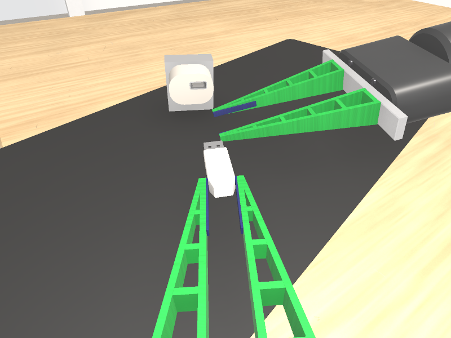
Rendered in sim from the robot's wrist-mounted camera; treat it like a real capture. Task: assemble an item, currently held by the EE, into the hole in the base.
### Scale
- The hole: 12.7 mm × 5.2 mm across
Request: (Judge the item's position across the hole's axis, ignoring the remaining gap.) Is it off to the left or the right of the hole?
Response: right

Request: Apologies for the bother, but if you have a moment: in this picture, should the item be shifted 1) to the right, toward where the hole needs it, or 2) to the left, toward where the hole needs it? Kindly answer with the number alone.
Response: 2

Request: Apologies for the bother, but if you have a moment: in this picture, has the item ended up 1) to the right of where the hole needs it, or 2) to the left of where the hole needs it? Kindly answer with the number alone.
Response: 1

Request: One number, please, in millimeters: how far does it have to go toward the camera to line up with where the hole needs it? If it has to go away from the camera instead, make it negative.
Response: +2.9 mm

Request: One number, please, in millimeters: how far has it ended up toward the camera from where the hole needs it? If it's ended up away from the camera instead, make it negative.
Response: -2.9 mm

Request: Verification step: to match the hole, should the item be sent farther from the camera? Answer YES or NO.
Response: NO

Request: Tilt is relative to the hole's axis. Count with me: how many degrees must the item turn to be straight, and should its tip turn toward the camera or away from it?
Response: 2 degrees, toward the camera.
